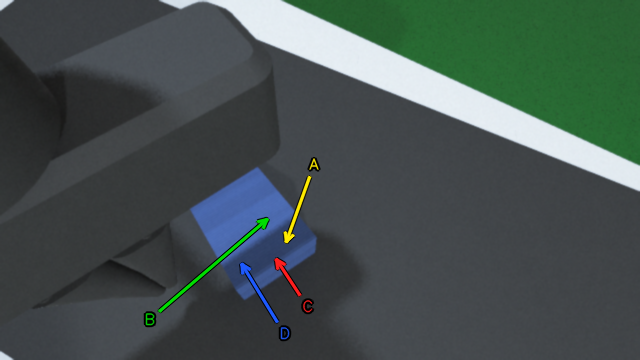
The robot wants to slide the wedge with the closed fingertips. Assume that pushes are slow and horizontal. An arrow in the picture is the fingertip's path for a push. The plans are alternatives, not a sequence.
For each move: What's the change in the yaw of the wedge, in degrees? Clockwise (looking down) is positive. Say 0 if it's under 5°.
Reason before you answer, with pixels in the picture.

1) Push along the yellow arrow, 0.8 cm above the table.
Center of mass: (252, 229)
Path: (309, 177) to (286, 241)
Looking along the push, its line passes 2.4 cm left of the center of mass.
Pushing on the left turns it clockwise.
Answer: 24

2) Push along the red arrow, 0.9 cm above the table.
Center of mass: (252, 229)
Path: (299, 294) to (276, 259)
Looking along the push, its line passes 0.3 cm right of the center of mass.
That leaves almost no lever to turn it.
Answer: 0
